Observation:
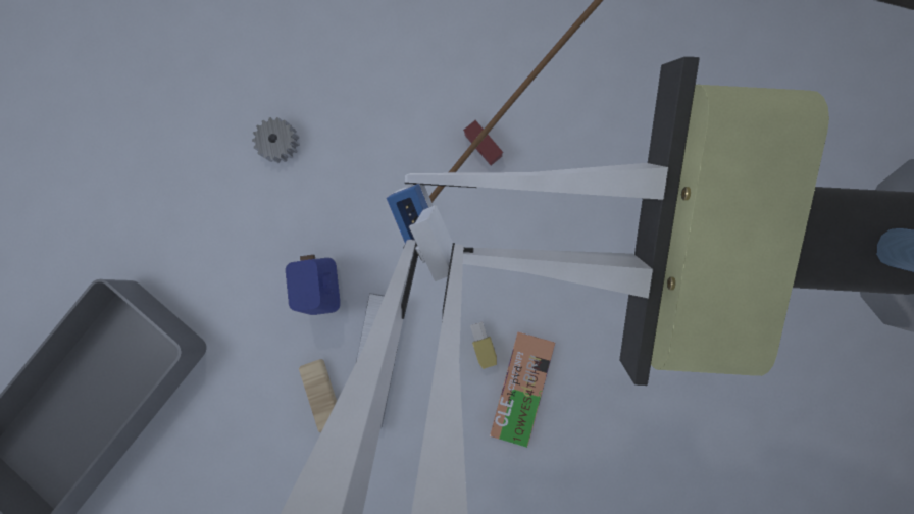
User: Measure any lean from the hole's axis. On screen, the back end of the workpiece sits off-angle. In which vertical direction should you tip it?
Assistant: Up
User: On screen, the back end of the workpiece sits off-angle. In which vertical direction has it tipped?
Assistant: Down
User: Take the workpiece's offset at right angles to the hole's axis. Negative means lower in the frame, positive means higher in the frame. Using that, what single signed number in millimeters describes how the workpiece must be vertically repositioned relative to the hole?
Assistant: +1.6 mm
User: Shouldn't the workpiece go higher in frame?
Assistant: Yes
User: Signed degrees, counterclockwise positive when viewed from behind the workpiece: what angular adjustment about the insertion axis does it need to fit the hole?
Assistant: -2
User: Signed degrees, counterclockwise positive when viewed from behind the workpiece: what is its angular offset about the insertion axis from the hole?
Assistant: +2
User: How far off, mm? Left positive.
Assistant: -10.6 mm
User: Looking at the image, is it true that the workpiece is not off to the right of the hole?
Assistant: No
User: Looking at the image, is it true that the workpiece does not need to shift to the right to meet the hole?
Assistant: Yes
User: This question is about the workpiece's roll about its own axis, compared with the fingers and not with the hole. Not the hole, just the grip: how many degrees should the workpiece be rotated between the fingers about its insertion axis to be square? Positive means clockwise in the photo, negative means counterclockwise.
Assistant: 28°
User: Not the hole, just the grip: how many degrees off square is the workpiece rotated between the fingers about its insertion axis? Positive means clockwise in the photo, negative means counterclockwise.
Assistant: -28°
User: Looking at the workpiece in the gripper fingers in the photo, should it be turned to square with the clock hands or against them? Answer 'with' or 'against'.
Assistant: with
